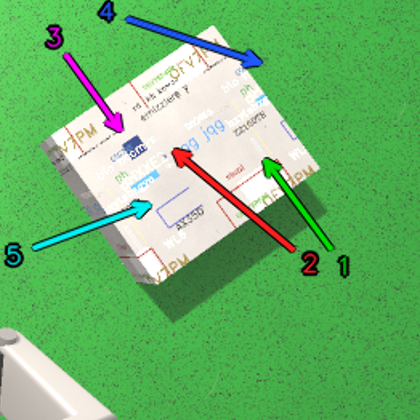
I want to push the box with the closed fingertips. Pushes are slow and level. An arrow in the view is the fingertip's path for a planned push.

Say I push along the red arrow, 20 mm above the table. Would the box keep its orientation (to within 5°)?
Yes.
